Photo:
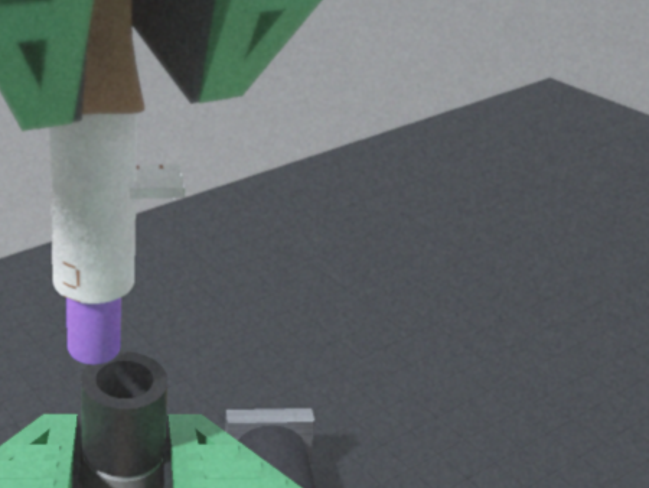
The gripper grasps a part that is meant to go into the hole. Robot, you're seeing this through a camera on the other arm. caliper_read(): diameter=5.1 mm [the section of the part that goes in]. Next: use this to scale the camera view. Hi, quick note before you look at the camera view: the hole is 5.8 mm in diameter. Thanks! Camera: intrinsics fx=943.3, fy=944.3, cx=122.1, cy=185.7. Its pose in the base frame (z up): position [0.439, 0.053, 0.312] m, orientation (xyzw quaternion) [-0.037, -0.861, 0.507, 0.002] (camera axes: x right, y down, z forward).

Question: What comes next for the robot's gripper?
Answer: Shift the part 3.0 mm to the right and 1.0 mm away from the viewer. Then push it straight in.
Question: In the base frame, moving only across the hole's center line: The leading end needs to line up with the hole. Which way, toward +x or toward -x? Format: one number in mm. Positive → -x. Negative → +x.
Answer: 3.0
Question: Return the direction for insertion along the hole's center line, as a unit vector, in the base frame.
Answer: [0.05, 0.01, -1.00]
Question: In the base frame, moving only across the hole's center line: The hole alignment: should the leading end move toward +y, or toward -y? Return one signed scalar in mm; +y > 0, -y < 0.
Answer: -0.8
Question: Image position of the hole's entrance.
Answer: [124, 379]
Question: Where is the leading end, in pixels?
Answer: [94, 348]
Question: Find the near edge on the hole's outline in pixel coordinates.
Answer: [124, 398]
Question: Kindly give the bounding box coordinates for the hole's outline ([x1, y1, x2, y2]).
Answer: [95, 360, 153, 398]
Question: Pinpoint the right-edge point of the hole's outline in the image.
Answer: [153, 379]
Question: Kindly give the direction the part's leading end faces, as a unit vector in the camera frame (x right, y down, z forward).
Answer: [-0.01, 0.88, 0.48]
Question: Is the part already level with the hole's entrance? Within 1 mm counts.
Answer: no
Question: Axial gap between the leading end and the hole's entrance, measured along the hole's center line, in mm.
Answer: 4.6 mm
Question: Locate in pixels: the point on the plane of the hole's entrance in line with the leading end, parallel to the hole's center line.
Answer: [94, 385]
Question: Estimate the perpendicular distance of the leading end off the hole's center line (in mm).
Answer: 3.1 mm
